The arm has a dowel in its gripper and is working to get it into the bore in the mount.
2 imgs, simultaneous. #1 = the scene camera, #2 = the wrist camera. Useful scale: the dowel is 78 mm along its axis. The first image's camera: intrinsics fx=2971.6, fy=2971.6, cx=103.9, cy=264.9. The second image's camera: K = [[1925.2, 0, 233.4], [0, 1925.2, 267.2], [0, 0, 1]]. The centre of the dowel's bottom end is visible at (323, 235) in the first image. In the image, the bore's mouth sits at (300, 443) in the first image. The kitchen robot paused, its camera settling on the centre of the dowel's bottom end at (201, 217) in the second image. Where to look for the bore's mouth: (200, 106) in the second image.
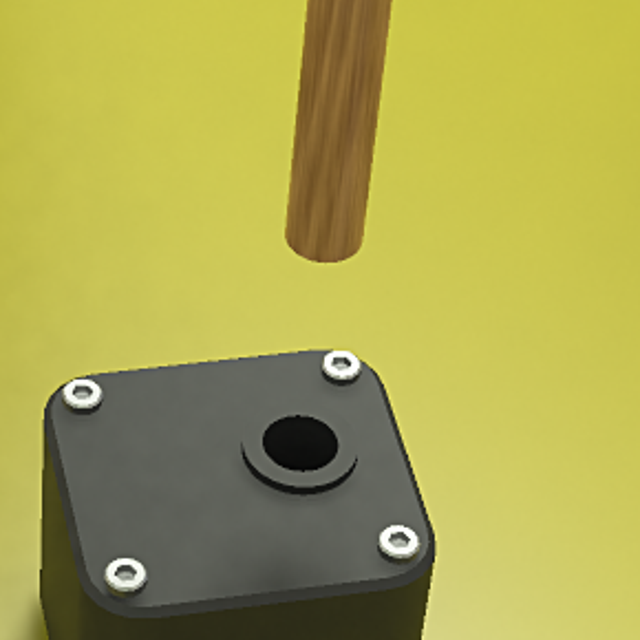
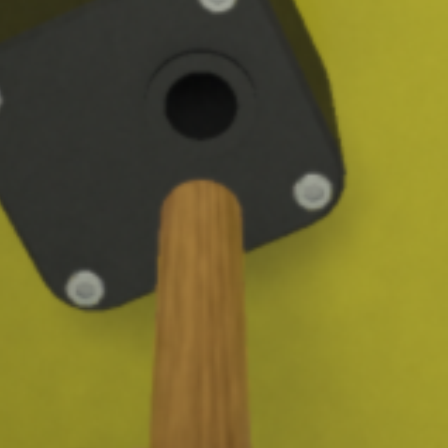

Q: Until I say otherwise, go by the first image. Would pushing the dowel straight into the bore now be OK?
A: Yes. It's lined up and straight, so push it straight in.
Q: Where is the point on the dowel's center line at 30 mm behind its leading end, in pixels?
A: (344, 45)
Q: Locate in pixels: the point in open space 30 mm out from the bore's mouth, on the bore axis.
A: (318, 277)
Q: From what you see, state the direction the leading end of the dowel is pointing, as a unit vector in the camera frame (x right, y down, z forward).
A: [-0.03, 0.72, 0.70]
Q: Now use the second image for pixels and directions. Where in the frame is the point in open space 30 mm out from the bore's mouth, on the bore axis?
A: (200, 192)
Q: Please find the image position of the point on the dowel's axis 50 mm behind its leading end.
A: (200, 431)
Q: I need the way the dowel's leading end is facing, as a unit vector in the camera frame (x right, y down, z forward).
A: [-0.01, -0.42, 0.91]
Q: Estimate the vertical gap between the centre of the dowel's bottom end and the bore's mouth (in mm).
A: 37.3 mm
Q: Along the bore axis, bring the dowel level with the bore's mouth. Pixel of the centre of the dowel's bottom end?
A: (201, 107)
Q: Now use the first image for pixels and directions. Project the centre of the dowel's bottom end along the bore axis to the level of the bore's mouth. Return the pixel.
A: (300, 444)
